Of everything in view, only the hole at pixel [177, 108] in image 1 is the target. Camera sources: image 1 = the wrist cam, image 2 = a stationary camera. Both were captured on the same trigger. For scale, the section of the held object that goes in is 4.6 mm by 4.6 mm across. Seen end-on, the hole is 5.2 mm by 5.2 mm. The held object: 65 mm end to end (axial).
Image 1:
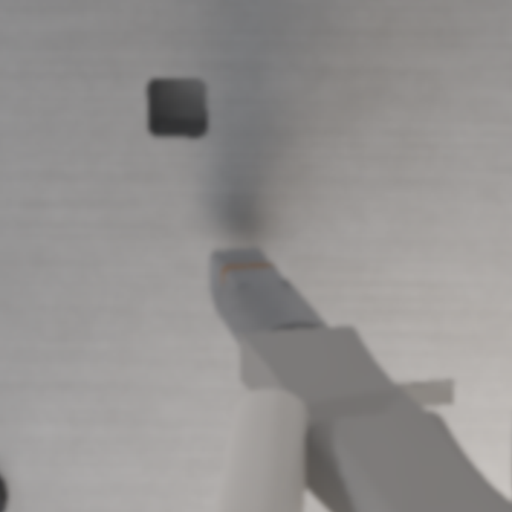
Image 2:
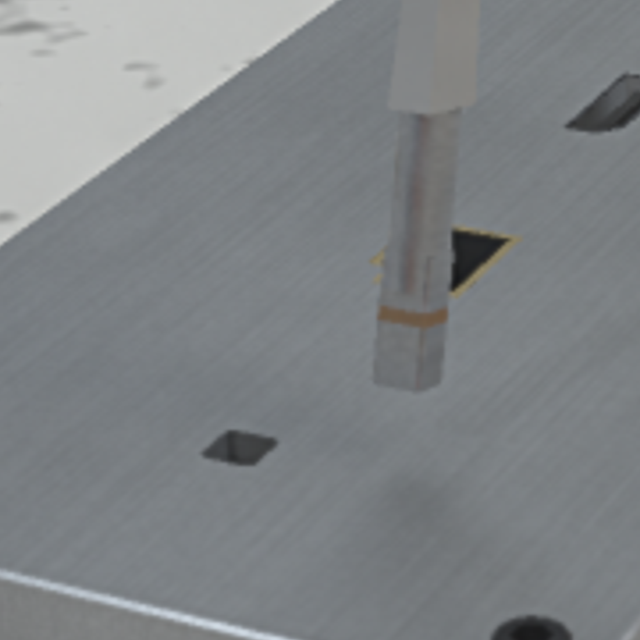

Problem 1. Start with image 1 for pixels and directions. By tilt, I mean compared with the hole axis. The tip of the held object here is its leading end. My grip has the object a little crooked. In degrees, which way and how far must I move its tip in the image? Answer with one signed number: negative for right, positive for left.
-16°
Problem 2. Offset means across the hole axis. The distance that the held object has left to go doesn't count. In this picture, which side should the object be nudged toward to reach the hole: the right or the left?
It should be nudged toward the left.
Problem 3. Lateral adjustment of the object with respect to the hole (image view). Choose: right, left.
Left
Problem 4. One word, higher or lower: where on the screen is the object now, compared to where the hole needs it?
lower
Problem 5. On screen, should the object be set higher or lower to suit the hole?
higher
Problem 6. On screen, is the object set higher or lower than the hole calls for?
lower
